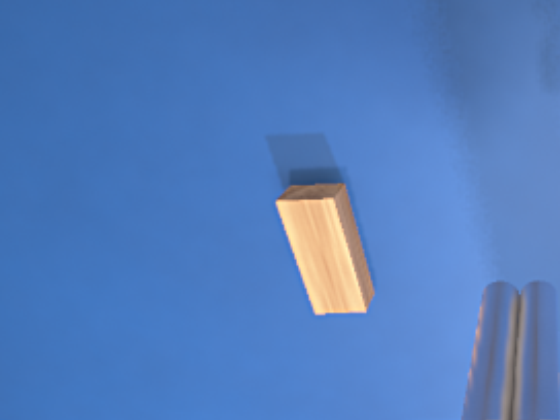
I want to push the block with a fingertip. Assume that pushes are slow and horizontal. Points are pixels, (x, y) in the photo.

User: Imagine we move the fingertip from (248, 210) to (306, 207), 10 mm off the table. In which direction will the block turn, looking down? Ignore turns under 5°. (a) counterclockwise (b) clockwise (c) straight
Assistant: b
